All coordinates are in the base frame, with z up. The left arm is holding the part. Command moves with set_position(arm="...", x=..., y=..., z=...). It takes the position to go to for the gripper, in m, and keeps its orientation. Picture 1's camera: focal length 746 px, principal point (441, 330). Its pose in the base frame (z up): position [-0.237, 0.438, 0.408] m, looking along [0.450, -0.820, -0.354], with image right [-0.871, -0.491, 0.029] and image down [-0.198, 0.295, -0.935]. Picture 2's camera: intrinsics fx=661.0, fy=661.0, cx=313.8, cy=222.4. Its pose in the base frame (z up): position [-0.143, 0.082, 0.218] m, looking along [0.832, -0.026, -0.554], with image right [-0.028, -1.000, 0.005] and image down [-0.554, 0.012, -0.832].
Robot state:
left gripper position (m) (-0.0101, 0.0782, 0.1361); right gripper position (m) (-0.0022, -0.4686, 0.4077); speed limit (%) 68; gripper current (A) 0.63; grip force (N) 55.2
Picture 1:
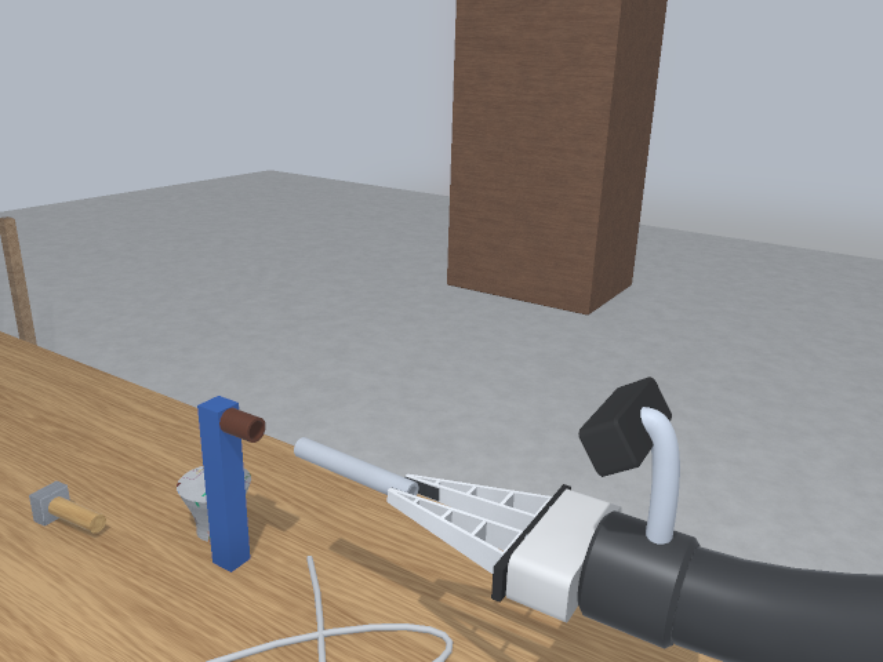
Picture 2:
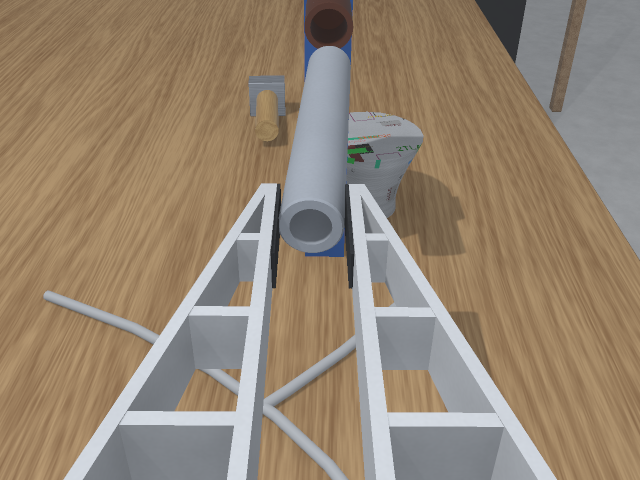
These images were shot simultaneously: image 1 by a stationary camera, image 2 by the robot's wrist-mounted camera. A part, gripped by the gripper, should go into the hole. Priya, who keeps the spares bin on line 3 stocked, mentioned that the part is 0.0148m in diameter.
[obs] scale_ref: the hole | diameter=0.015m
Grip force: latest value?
55.2 N
